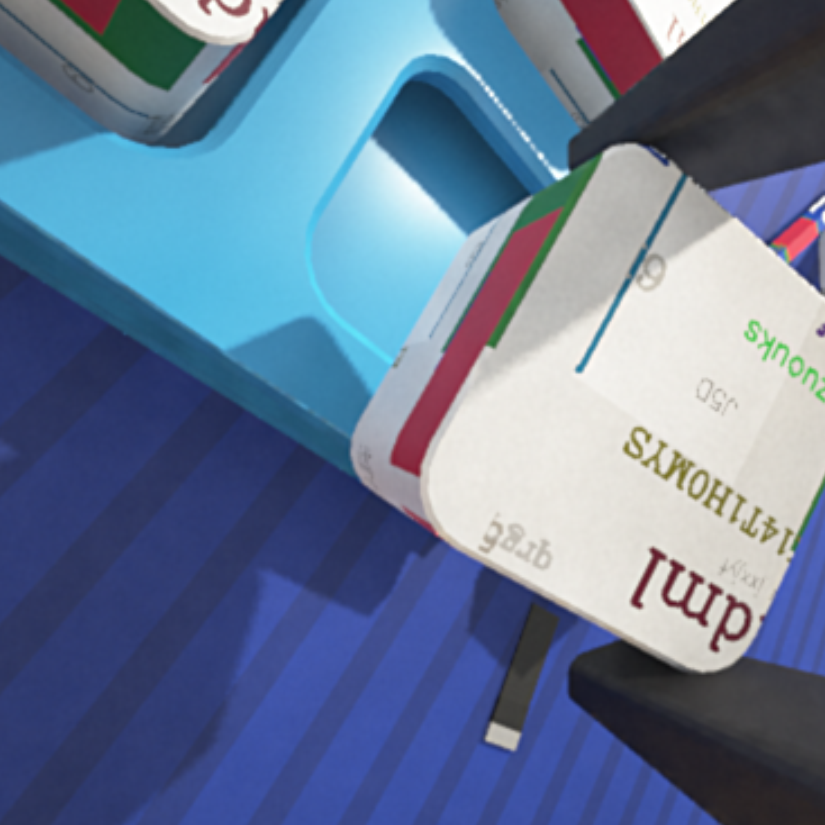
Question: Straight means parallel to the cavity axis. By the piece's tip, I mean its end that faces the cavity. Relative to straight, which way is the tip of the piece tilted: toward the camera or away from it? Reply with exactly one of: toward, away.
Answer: away

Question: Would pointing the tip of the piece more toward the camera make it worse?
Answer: No

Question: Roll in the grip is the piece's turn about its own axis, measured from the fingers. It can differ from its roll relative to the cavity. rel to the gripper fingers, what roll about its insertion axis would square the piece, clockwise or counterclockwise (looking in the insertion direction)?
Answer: counterclockwise

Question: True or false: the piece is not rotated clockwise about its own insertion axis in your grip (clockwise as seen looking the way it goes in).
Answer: False

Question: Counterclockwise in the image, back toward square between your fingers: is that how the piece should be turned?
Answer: Yes

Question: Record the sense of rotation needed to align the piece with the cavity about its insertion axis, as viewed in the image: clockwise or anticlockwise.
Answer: clockwise

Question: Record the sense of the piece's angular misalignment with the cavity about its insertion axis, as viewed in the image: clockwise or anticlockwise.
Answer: anticlockwise

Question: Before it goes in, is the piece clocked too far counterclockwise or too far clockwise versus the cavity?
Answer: counterclockwise

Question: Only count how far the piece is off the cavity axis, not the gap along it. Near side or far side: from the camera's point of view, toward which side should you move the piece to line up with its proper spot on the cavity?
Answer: Far side

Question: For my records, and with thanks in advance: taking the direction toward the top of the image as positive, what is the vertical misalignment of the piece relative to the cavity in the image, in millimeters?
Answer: -27.4 mm

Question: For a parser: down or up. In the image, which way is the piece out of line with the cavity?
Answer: down

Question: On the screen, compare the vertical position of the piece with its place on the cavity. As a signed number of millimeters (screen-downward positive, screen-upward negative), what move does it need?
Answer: -27.4 mm
